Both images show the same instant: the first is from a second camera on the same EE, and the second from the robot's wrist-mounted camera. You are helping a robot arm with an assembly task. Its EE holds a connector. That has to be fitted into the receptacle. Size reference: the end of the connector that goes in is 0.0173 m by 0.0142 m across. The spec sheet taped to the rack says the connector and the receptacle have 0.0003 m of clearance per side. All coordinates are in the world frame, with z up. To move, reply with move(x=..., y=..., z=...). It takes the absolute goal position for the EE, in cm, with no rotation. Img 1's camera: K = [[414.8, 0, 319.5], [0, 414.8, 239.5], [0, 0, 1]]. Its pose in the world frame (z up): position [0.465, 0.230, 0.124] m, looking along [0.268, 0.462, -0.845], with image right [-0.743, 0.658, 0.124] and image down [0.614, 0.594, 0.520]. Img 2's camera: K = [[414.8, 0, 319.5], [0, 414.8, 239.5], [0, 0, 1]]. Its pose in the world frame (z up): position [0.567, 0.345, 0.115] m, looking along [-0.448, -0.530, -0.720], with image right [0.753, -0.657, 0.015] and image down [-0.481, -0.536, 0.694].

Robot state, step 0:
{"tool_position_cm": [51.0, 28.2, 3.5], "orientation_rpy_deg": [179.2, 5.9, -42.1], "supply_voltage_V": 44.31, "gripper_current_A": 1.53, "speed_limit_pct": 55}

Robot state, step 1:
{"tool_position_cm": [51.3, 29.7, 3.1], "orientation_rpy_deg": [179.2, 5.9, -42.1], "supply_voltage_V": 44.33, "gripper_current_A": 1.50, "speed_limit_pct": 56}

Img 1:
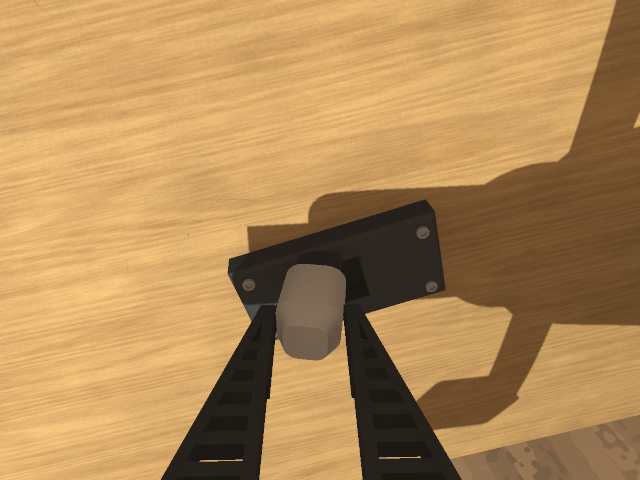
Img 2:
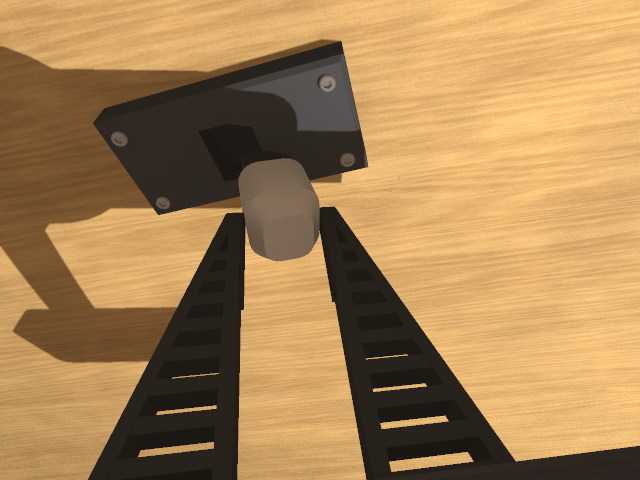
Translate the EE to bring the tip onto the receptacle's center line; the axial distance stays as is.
move(x=51.1, y=30.8, z=3.1)

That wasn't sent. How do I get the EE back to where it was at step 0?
move(x=51.0, y=28.2, z=3.5)
